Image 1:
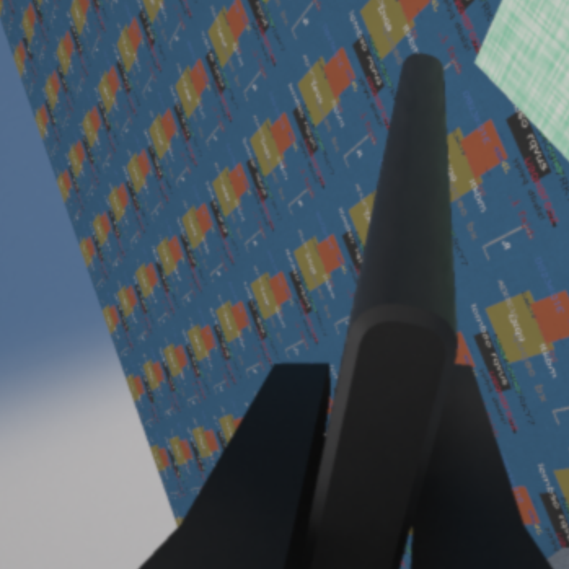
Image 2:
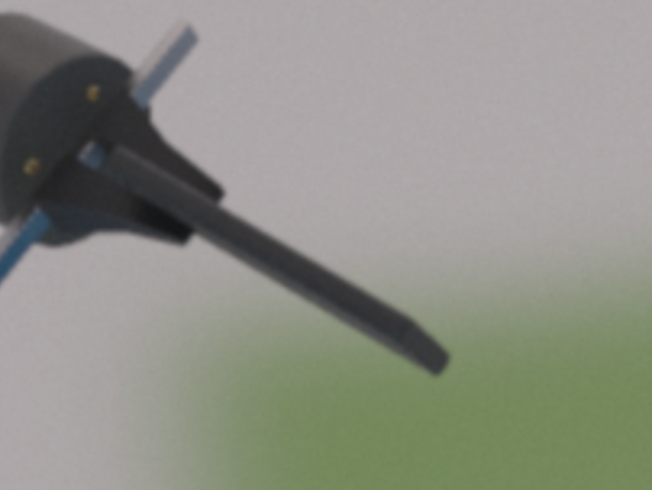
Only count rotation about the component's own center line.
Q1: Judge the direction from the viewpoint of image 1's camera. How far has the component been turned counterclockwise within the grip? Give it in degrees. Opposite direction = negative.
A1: -12
